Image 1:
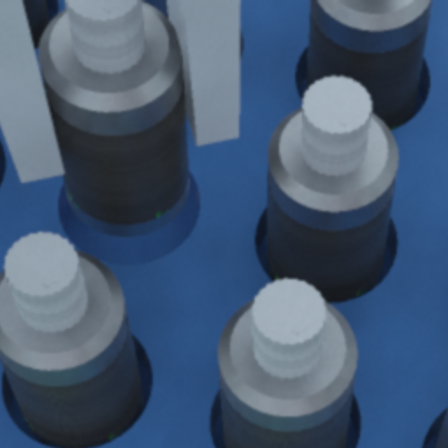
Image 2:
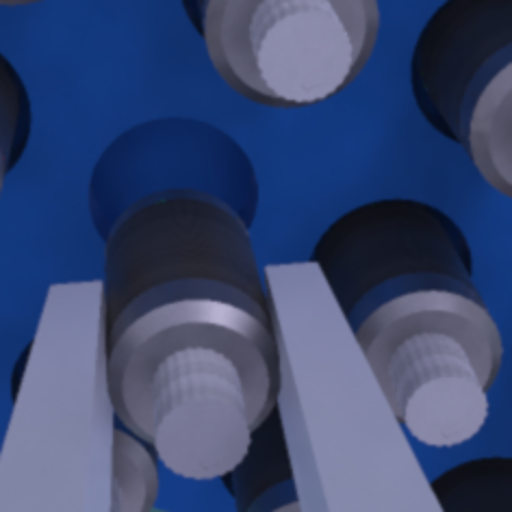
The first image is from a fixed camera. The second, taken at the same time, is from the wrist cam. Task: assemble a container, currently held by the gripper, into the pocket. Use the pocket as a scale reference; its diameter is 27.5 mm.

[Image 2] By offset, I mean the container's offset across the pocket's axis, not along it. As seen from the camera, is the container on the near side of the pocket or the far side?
far
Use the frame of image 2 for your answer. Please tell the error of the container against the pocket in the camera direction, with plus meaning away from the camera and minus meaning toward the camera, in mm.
+4 mm
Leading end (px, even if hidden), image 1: (128, 190)
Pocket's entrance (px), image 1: (129, 203)
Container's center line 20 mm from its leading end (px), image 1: (119, 123)
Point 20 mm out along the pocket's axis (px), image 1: (118, 141)
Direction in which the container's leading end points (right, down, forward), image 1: [-0.05, 0.37, 0.93]
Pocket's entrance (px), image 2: (173, 197)
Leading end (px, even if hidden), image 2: (177, 250)
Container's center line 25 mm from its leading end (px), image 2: (187, 328)
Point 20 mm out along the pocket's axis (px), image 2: (177, 250)
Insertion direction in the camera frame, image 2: [-0.01, -0.42, 0.91]
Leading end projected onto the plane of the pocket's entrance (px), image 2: (175, 221)
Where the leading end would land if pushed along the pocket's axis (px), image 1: (134, 222)
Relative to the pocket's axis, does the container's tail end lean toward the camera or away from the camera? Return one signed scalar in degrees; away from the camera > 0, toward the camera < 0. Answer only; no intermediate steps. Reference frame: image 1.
0
